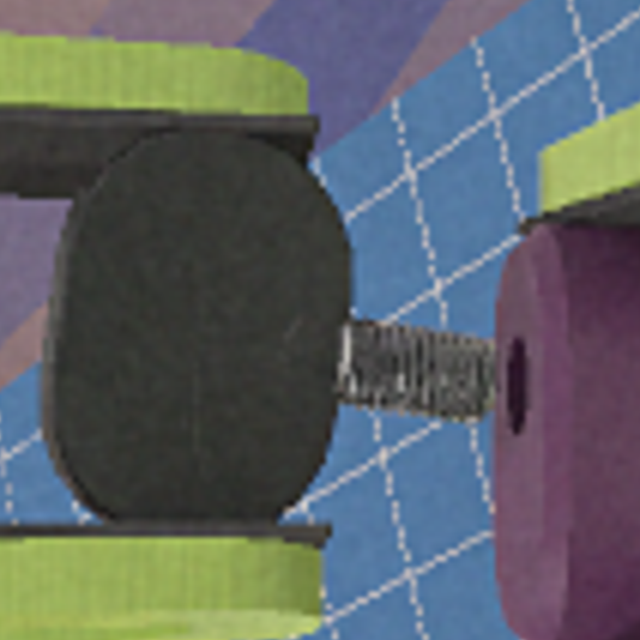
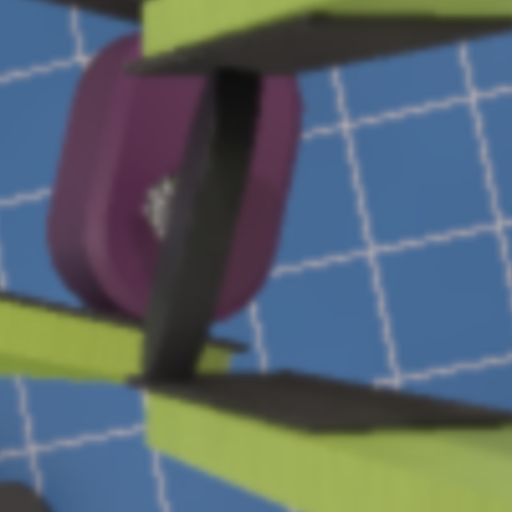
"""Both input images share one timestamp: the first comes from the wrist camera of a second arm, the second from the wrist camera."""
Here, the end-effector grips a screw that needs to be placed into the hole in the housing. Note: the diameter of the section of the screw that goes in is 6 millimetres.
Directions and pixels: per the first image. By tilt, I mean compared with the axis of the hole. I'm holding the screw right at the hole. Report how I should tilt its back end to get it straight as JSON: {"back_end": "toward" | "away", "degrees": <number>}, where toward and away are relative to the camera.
{"back_end": "away", "degrees": 11}
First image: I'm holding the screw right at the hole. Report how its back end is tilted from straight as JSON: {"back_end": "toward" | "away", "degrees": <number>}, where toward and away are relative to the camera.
{"back_end": "toward", "degrees": 11}
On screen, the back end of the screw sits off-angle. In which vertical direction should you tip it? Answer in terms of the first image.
Down
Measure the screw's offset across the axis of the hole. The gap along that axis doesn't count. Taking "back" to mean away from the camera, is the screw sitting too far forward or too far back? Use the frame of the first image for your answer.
too far forward
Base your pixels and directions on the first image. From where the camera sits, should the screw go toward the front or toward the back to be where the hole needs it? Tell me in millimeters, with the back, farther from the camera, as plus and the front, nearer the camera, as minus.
+1.8 mm
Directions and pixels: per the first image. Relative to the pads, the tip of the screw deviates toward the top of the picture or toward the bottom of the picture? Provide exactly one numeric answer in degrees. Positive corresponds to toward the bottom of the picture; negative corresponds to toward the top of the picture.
+5
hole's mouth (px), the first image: (517, 385)
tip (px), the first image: (482, 381)
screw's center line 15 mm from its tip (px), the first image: (262, 347)
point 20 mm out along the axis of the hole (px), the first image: (212, 383)
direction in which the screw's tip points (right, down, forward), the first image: [0.89, 0.13, 0.43]
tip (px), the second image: (179, 206)
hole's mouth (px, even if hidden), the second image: (188, 209)
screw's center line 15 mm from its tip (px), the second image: (194, 220)
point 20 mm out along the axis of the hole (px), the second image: (264, 207)
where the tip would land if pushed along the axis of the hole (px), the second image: (170, 207)
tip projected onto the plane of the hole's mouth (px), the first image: (523, 382)
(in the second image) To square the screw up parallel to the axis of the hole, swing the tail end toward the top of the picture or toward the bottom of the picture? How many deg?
up, 5°
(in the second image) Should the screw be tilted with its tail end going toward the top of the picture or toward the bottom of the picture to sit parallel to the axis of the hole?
up
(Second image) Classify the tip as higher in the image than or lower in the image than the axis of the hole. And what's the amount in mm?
higher, 0.3 mm
